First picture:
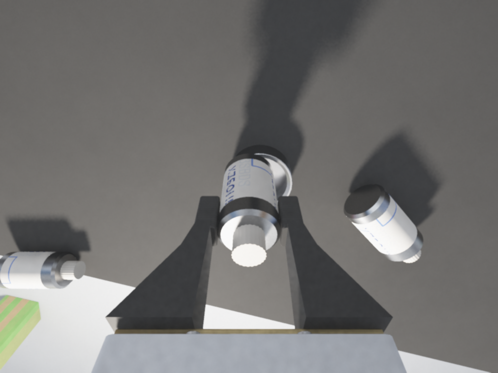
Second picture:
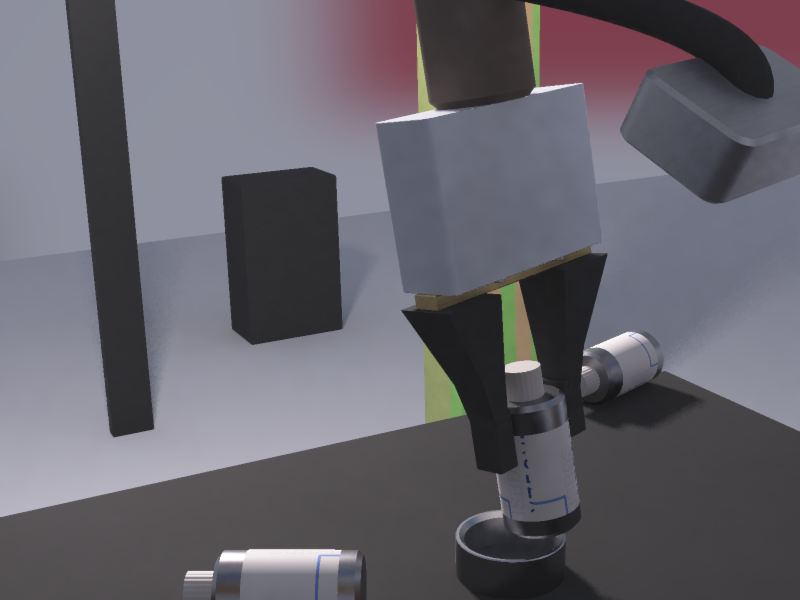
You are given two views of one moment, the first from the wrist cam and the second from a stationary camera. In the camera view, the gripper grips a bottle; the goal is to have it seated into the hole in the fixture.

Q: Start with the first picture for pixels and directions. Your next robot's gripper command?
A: Tilt the bottle's tail end 4 degrees left and 8 degrees towards the camera, pivoting on its leading end. Shift the bottle 7.7 mm right and 11.0 mm away from the camera. Then guide it straight in.
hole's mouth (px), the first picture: (259,184)
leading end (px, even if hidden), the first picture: (249,173)
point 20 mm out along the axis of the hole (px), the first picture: (258,199)
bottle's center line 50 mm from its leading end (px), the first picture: (249,228)
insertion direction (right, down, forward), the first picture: [0.05, -0.48, 0.88]
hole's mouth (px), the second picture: (510,534)
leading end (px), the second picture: (543,523)
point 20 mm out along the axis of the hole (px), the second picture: (510,489)
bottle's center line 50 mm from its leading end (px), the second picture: (526,407)
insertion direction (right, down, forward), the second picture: [0.03, 0.96, 0.28]
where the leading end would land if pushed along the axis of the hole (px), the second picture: (543,537)
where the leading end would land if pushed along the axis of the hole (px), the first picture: (249,169)
